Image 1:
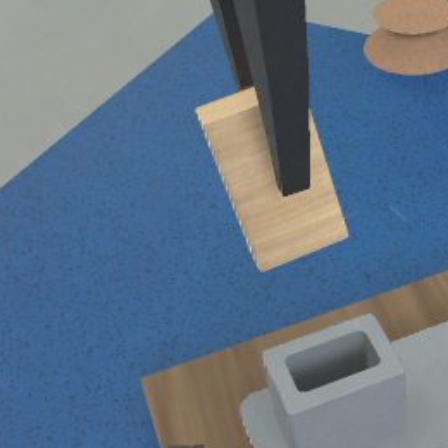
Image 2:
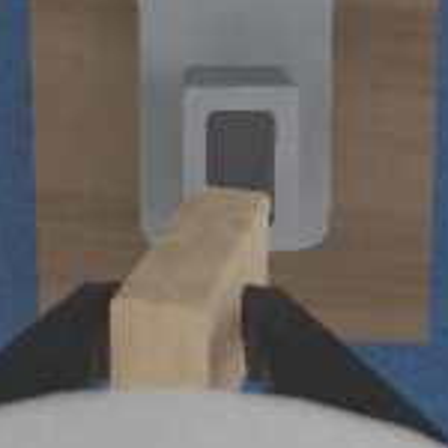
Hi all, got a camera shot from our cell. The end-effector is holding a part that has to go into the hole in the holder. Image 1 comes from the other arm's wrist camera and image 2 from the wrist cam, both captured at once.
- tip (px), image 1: (299, 243)
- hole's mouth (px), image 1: (332, 360)
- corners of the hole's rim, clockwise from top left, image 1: (282, 357), (363, 328), (383, 363), (299, 394)
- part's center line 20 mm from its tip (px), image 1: (273, 170)
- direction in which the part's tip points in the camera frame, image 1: [0.24, 0.81, 0.54]
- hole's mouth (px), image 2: (240, 169)
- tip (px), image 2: (229, 256)
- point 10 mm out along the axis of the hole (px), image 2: (243, 182)
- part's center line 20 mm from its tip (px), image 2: (196, 318)
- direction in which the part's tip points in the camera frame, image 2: [0.26, -0.24, 0.94]
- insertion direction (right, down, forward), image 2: [0.00, -0.14, 0.99]
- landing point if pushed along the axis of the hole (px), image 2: (221, 187)
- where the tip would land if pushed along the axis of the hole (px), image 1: (315, 354)
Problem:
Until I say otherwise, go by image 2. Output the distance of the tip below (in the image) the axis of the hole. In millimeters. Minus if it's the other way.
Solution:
3.5
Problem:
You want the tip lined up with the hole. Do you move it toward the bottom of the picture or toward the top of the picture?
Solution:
up
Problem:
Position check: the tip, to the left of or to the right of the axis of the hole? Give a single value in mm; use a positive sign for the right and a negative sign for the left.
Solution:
-3.8
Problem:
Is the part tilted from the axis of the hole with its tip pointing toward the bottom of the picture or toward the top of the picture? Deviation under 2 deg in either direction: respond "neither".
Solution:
up
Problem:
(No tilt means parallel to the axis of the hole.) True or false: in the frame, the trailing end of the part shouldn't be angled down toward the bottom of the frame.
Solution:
True
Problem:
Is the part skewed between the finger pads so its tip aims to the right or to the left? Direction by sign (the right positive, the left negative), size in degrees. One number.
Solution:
15
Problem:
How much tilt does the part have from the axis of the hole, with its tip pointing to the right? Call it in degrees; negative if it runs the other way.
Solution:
15
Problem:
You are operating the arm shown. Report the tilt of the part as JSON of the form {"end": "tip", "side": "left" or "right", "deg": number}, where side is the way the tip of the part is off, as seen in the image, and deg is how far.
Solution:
{"end": "tip", "side": "right", "deg": 15}
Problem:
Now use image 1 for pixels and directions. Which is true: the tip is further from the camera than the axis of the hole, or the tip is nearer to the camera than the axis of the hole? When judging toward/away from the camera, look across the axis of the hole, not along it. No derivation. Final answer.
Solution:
further
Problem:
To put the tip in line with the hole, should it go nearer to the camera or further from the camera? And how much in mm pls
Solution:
nearer, 2.8 mm
